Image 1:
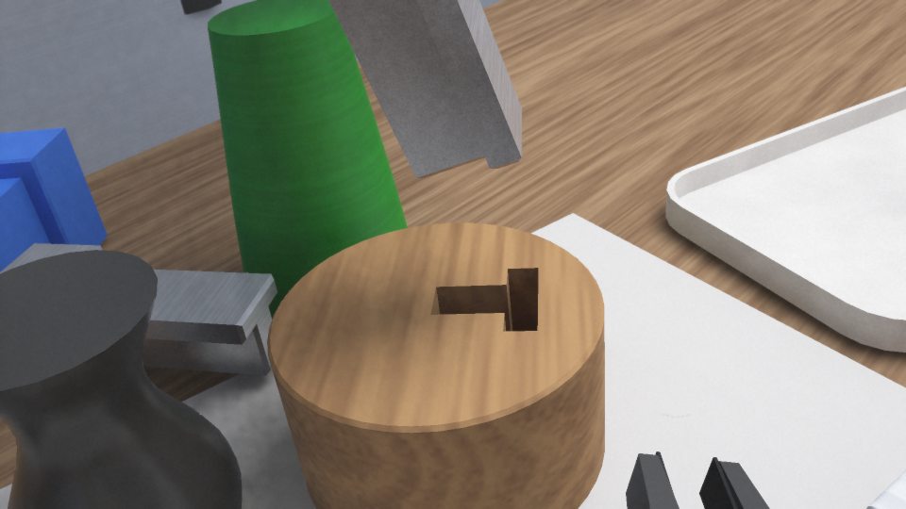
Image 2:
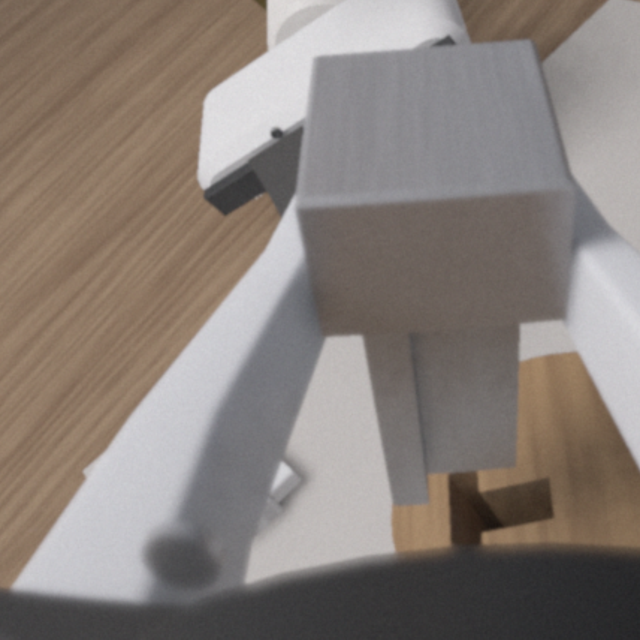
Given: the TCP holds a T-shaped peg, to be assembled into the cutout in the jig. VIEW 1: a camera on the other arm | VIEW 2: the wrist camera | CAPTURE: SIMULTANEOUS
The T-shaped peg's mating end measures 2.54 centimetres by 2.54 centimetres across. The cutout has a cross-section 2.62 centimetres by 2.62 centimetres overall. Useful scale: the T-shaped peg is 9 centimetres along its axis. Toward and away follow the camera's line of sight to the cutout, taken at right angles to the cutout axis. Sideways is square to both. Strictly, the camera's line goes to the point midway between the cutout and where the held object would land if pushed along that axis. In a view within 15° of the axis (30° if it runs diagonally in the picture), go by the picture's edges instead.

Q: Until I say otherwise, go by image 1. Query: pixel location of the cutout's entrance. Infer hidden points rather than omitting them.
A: [485, 299]
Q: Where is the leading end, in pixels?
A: [471, 154]
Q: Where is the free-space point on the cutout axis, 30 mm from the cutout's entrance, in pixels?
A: [474, 193]
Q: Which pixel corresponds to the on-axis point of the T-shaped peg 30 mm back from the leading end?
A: [418, 34]
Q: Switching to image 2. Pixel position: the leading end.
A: [453, 453]
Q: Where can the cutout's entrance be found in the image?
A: [500, 508]
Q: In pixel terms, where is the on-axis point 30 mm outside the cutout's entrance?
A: [462, 454]
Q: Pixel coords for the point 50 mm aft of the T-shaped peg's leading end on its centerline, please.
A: [442, 299]
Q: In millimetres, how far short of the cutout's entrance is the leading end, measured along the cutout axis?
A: 38.1 mm
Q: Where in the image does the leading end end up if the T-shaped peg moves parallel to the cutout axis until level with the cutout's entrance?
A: [502, 523]
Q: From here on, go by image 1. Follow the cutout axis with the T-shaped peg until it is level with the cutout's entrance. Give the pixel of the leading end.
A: [485, 288]
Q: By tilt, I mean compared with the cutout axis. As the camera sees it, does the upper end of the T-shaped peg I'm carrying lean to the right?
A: No
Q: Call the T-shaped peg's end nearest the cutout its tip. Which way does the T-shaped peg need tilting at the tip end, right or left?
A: Left
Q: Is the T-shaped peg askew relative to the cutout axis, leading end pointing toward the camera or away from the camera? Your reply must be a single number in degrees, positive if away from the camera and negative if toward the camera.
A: -1
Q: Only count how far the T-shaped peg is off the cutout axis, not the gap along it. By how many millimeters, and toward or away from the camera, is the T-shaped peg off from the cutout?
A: 4.3 mm away from the camera.
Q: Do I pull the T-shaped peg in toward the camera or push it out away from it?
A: Pull it in toward the camera, 4.3 mm.
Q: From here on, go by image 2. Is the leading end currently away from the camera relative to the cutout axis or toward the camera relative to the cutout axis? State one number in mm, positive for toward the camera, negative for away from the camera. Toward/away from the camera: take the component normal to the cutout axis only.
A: 4.0
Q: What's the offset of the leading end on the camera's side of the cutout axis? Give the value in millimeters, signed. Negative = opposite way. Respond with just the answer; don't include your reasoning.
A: 4.0
